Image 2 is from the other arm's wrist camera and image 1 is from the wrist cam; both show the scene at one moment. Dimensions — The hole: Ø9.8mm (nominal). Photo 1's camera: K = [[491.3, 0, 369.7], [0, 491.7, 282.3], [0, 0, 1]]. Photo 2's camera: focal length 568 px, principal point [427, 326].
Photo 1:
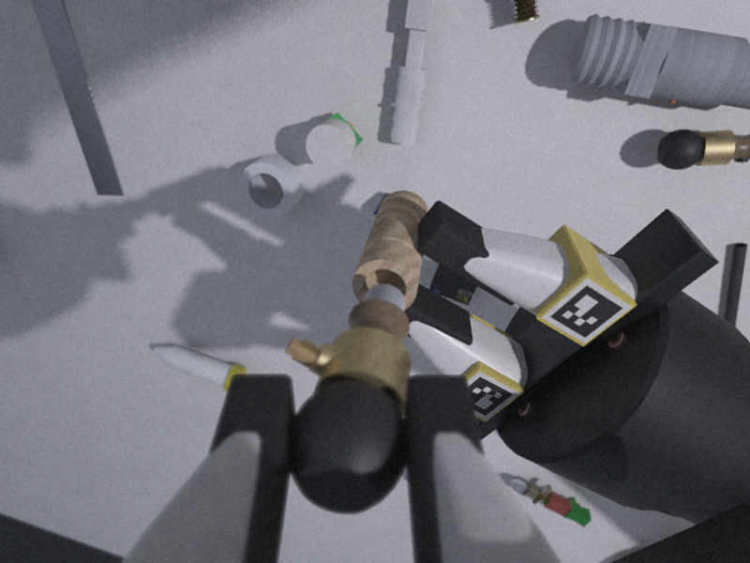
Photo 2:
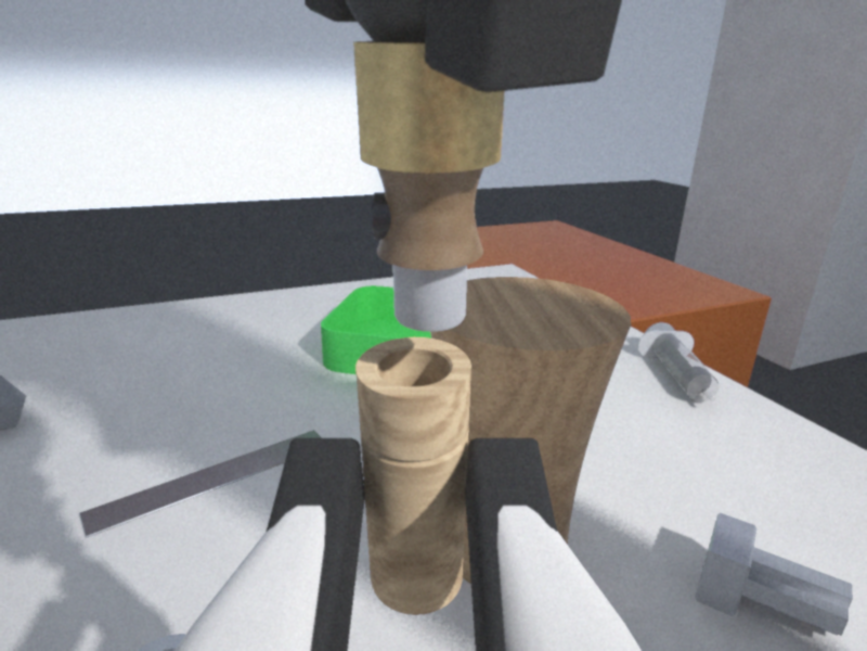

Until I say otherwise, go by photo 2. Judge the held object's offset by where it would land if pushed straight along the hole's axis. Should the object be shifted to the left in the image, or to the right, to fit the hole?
It should be shifted to the left.

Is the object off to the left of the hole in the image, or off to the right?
It's off to the right.

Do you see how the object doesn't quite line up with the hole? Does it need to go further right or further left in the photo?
It needs to go further left.
